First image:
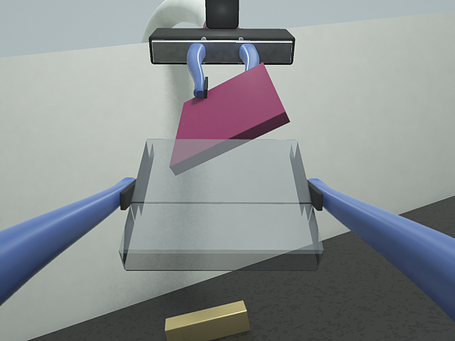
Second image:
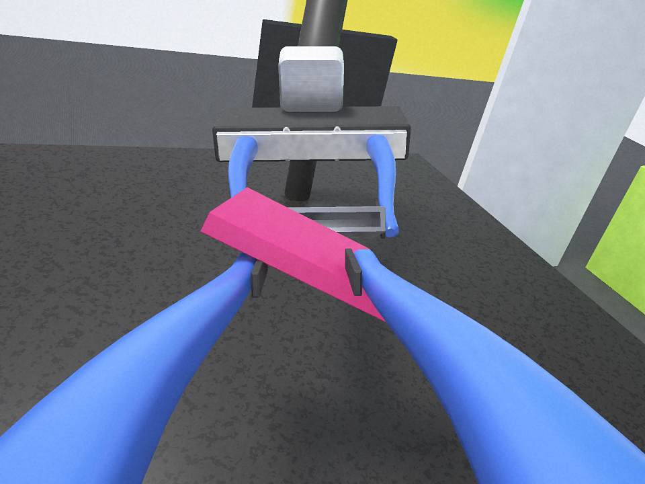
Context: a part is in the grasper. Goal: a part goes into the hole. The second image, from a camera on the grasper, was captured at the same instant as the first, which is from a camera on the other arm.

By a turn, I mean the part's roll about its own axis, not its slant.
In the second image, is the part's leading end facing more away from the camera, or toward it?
away
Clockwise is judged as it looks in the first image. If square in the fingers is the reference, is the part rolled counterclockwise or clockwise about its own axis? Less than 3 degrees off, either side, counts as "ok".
counterclockwise
